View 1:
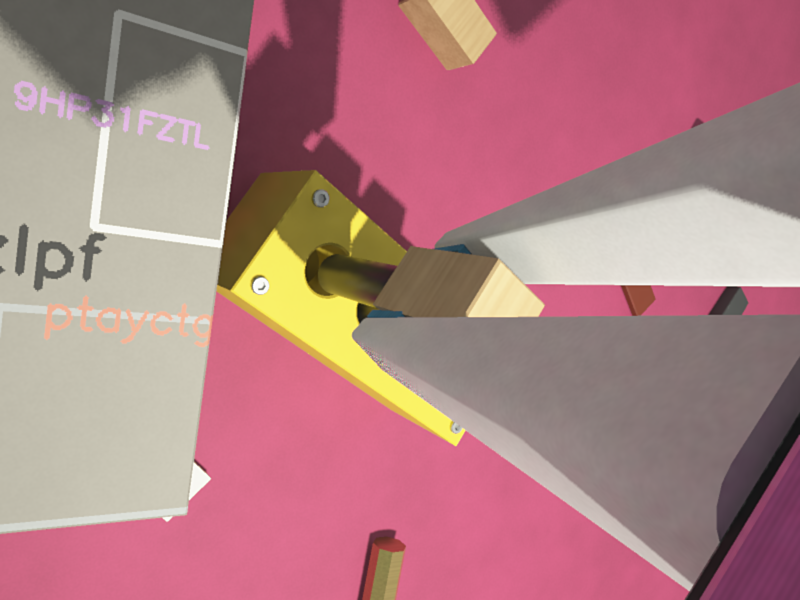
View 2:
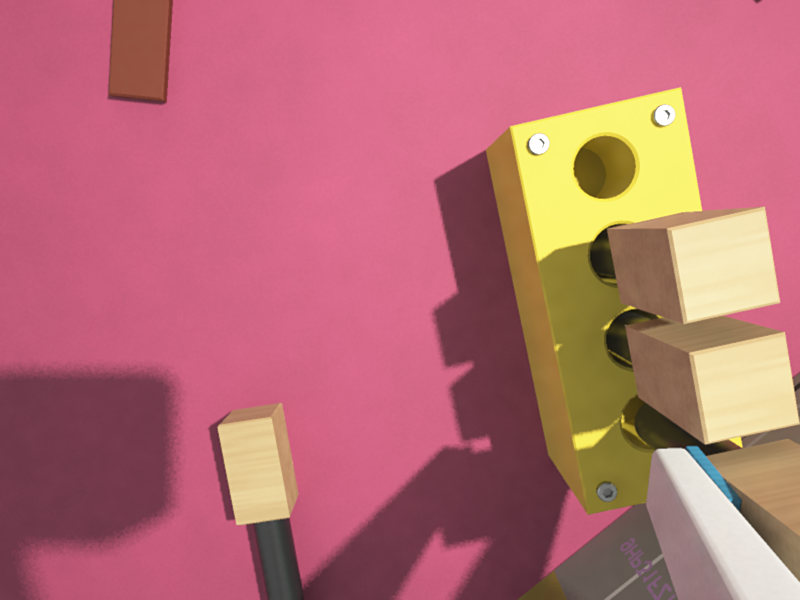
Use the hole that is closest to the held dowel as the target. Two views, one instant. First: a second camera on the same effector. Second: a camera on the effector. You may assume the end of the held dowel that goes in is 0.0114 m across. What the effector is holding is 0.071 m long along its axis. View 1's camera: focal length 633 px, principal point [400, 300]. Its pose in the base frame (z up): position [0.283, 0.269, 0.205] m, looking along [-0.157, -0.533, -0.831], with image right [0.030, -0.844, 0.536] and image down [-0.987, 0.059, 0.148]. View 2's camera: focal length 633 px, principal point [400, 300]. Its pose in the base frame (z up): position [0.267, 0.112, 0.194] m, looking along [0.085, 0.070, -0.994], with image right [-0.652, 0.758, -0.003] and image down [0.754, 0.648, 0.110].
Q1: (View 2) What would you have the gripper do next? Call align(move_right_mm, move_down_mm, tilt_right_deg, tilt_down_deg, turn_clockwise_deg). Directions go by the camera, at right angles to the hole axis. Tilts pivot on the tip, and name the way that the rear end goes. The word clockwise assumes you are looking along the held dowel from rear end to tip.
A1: align(0.0, 0.8, 0, 0, 0)
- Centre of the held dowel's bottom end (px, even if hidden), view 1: [335, 274]
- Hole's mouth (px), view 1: [329, 270]
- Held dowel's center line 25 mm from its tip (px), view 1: [380, 285]
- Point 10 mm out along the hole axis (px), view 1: [345, 274]
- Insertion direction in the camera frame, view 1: [-0.54, -0.15, 0.83]
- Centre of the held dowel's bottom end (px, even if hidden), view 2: [657, 421]
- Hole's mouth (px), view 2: [652, 421]
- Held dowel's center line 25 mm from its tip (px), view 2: [707, 459]
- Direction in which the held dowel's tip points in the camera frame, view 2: [0.00, -0.11, 0.99]
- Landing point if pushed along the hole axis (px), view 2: [652, 418]
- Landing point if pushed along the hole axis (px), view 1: [331, 272]
